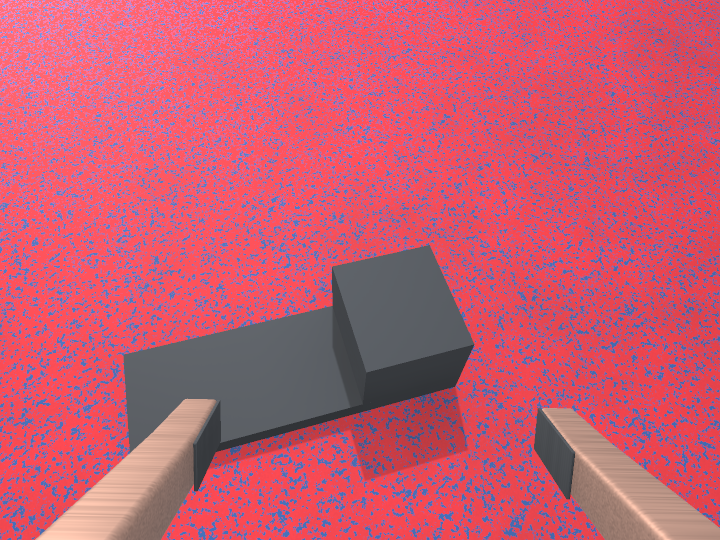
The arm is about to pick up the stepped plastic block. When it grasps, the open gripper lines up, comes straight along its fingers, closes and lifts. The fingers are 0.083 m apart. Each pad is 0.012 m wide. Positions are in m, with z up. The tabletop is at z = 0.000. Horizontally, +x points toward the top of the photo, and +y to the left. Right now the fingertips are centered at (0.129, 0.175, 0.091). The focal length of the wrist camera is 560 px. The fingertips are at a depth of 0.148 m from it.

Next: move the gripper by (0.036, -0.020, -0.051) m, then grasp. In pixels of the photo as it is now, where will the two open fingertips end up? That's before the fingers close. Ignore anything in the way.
(311, 373) and (531, 379)

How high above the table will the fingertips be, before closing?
0.040 m

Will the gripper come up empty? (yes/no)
yes
